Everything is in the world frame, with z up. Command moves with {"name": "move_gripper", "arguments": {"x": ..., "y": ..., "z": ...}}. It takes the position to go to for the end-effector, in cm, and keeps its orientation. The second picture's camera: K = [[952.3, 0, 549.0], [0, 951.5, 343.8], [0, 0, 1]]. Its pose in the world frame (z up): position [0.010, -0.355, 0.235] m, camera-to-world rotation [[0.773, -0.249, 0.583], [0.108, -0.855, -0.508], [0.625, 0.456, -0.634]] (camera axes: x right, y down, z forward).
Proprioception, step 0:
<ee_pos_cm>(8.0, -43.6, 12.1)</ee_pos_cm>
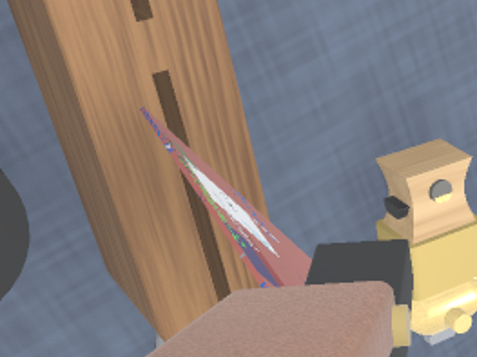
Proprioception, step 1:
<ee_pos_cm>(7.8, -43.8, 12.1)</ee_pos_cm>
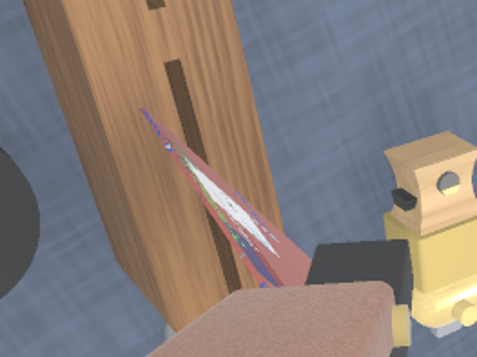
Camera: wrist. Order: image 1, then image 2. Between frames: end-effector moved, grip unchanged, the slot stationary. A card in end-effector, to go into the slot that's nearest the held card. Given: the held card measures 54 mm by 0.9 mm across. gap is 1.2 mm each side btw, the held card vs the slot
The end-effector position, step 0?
(8.0, -43.6, 12.1)
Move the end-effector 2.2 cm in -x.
{"name": "move_gripper", "arguments": {"x": 5.6, "y": -43.8, "z": 12.1}}
